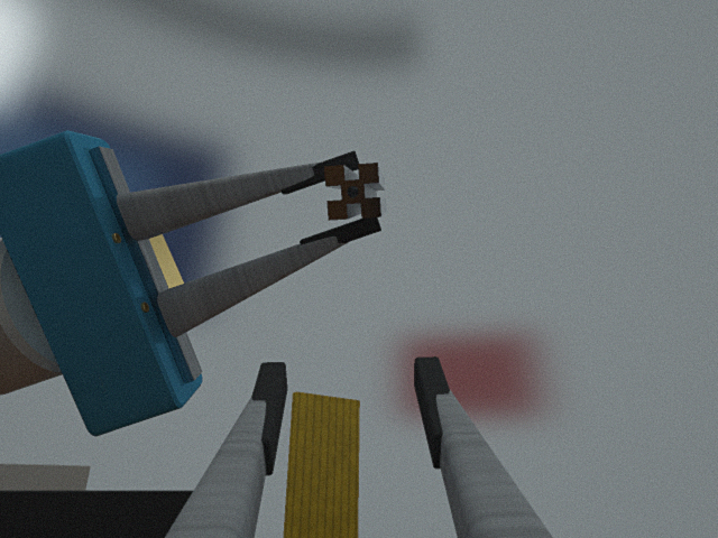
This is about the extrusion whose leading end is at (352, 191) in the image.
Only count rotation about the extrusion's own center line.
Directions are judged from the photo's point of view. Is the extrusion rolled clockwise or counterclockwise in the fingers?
Clockwise
